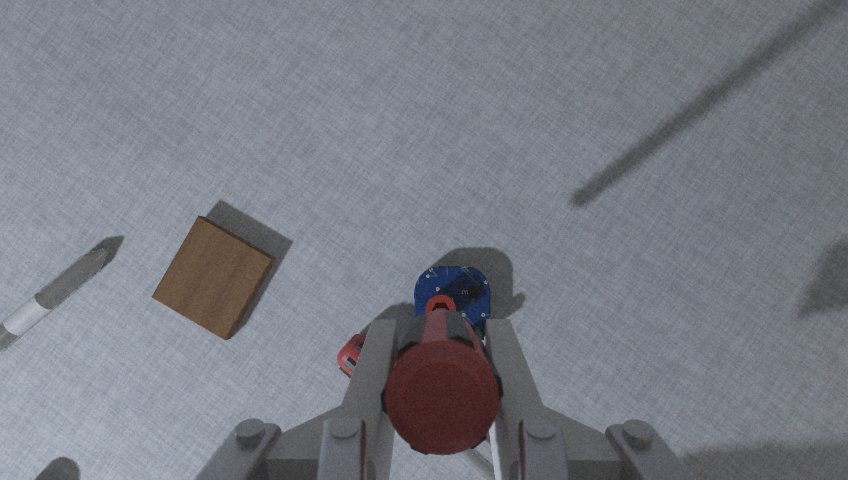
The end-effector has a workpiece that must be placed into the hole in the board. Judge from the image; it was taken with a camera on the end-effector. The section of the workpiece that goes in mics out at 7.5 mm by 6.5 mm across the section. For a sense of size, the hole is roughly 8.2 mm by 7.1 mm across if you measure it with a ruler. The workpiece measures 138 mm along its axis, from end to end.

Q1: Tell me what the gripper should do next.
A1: It's lined up and straight, so push it straight in.
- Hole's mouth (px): (440, 310)
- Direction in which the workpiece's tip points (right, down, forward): [0.03, 0.04, 1.00]
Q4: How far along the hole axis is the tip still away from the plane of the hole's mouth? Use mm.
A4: Unclear when looking along the axis: about 8 to 35 mm. A look from the side would help.
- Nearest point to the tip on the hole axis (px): (440, 316)
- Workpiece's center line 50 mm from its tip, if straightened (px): (441, 331)
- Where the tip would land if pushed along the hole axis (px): (440, 310)
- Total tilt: 0°
